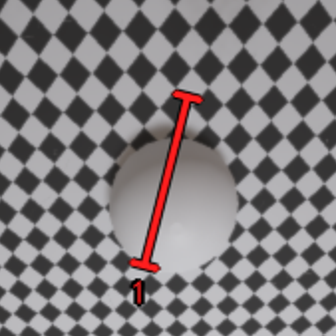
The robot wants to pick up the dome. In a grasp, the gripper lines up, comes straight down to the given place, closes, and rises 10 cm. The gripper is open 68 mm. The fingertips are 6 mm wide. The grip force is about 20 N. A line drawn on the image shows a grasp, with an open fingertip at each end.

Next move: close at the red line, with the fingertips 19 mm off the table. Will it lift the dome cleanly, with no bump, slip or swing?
No
